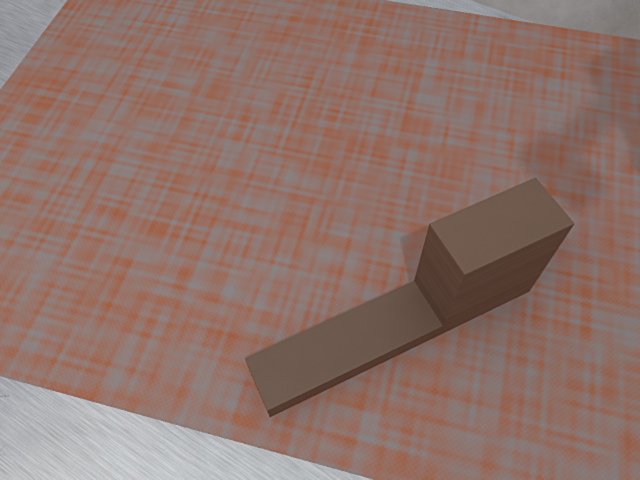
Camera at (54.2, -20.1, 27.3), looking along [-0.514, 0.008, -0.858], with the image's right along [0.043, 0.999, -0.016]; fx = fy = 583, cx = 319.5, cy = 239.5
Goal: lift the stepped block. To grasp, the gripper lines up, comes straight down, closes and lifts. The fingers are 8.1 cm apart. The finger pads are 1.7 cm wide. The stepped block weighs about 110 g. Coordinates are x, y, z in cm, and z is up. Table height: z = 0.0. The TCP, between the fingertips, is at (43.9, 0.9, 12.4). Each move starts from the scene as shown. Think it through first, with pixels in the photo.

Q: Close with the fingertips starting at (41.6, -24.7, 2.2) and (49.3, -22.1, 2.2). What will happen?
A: Open fingertips: (220, 288) and (276, 452)
Their height above the table: 2.2 cm
Way in: clear.
Between the pads: nothing. They close 1.0 cm short of it.
Answer: The fingers miss it, and close on air.

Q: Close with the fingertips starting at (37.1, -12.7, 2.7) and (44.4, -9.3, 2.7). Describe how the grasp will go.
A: Open fingertips: (456, 194) and (558, 324)
Their height above the table: 2.7 cm
Way in: clear.
The fingers overlap it by 3.9 cm from their tips.
Width at the pads: 2.6 cm
Once gripped, the pads press on it head-on.
Weight: about 110 g
Center of mass: (450, 281), 3.1 cm horizontally from the middle of where it's gripped
The pads can hold that.
Answer: It's held firmly, and lifts cleanly.

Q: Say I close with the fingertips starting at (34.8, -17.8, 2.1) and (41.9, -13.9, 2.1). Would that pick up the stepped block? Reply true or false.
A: Open fingertips: (355, 170) and (446, 285)
Their height above the table: 2.1 cm
Way in: a finger hits the stepped block at (447, 250).
Answer: false

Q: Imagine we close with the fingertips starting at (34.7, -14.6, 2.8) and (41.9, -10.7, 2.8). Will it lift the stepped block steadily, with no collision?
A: Open fingertips: (415, 159) and (515, 274)
Their height above the table: 2.8 cm
Way in: a finger hits the stepped block at (525, 246).
Answer: No.
